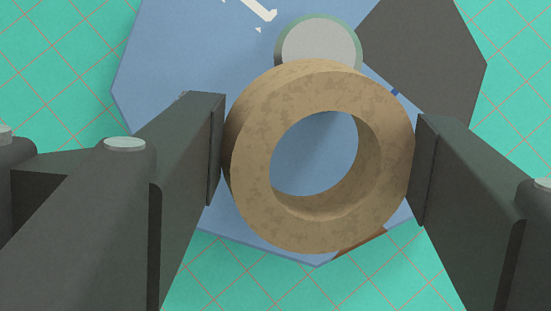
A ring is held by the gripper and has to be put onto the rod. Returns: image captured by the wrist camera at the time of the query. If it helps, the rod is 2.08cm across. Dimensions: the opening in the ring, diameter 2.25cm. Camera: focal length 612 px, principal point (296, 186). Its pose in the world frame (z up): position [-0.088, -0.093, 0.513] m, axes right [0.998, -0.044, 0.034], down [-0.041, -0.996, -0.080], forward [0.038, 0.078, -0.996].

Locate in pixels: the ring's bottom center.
(307, 146)

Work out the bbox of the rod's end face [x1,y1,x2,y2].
[281, 18, 355, 90]

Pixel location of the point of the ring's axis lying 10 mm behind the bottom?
(322, 162)

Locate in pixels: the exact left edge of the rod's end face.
(281, 53)

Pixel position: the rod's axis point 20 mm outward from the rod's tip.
(326, 24)

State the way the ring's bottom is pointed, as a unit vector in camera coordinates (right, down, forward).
[-0.26, -0.37, 0.89]

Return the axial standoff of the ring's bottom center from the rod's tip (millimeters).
10.3 mm

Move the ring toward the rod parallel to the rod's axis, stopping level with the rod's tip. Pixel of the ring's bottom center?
(305, 153)

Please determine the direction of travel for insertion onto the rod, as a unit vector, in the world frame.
[0.00, 0.00, -1.00]

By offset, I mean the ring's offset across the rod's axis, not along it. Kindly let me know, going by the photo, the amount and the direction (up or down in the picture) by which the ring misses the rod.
Down, 22.9 mm

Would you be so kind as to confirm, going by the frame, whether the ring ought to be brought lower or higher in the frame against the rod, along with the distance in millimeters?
Higher, 22.9 mm

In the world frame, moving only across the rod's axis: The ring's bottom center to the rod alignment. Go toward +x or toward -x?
+x

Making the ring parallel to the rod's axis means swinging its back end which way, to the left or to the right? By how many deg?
left, 13°

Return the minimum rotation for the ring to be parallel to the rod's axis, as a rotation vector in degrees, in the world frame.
[-27, -13, 0]

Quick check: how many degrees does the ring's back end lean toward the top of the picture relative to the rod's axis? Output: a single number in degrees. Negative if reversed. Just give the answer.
-26

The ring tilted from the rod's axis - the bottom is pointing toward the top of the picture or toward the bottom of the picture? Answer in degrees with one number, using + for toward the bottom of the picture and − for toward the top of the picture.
-26

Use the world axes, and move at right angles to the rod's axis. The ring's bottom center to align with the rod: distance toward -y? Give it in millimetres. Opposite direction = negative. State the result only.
-22.8
